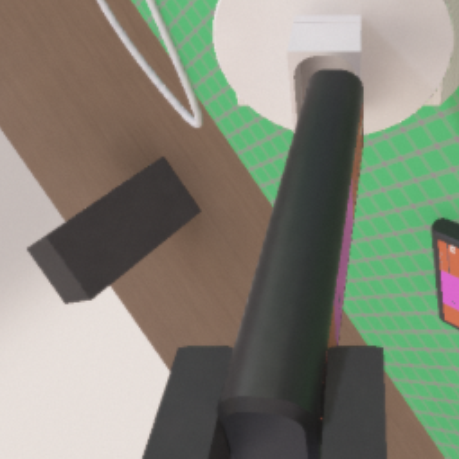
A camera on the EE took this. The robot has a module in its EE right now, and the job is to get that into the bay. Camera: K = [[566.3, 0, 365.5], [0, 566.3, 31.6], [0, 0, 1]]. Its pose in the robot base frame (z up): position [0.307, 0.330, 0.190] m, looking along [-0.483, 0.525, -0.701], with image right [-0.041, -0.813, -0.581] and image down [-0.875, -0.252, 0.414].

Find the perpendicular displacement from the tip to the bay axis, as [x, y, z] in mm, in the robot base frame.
[-3.2, 3.2, 2.1]

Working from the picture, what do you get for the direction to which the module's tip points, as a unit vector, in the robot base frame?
[0.06, 0.51, -0.86]

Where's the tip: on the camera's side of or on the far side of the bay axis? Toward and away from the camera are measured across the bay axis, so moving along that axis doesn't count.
Camera's side

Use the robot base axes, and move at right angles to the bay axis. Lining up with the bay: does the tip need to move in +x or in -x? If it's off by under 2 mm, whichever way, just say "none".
-x

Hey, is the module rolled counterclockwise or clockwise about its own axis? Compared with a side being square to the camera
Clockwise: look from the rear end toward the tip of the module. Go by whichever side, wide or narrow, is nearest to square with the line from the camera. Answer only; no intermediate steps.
Counterclockwise

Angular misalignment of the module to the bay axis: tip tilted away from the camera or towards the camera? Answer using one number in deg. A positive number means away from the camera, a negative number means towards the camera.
-3

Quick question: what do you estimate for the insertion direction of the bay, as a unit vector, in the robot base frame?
[0.03, 0.58, -0.81]

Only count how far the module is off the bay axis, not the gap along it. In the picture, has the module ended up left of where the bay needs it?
No

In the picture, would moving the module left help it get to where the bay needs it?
Yes

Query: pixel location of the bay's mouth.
(326, 104)

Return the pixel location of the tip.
(337, 111)

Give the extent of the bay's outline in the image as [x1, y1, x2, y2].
[294, 55, 356, 149]

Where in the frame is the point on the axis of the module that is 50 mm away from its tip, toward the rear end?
(305, 273)

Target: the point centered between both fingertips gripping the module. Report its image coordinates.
(284, 370)

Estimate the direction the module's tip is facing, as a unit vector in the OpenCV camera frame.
[0.09, -0.54, 0.84]

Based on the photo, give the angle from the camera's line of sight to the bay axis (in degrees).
38 deg

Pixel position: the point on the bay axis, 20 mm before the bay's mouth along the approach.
(321, 152)

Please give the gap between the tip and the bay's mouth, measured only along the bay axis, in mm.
7.5 mm

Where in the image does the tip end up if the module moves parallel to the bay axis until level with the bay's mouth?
(338, 95)

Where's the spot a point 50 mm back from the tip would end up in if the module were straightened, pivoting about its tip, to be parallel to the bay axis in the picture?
(326, 268)
